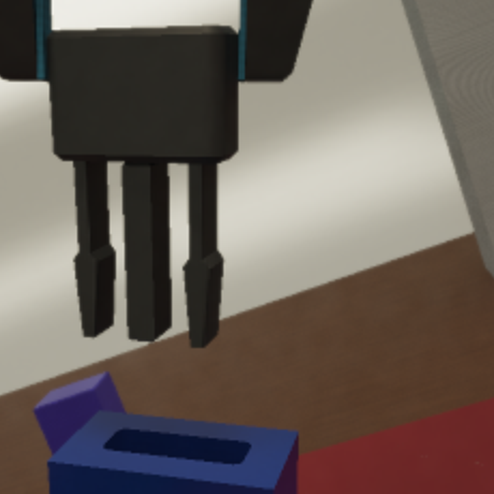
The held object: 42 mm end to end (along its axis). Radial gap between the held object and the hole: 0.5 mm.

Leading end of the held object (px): [150, 335]
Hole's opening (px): [177, 445]
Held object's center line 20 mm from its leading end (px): [146, 196]
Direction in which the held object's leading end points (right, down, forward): [0.02, 0.95, 0.33]
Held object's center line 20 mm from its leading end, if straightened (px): [146, 196]
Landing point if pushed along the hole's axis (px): [153, 444]
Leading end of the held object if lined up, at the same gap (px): [174, 336]

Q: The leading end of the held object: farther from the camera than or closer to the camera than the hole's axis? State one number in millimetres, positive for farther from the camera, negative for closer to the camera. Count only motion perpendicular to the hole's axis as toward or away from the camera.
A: 0.7

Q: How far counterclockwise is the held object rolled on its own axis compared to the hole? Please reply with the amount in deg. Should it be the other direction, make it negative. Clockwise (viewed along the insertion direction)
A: -3

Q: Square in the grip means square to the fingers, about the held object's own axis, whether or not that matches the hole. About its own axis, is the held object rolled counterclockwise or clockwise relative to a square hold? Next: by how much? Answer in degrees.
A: 15° clockwise

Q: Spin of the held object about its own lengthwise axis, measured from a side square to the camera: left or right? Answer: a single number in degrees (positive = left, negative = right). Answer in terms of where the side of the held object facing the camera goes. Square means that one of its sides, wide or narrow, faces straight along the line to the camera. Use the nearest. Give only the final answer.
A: 22
